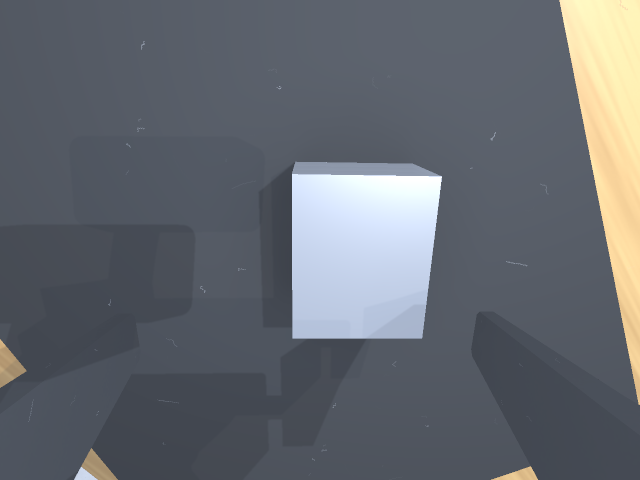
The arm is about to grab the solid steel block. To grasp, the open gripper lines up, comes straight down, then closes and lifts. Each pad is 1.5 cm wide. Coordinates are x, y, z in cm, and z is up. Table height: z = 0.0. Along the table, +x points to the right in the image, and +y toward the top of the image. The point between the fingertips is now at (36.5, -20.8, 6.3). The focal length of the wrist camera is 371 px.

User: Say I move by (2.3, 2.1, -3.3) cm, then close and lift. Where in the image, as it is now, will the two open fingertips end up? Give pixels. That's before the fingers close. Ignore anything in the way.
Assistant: (232, 232) and (503, 232)

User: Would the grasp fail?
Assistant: No.

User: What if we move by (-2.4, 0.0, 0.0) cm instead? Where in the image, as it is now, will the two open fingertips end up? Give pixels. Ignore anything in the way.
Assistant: (53, 335) and (394, 333)

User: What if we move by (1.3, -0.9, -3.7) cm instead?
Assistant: (214, 302) and (463, 301)
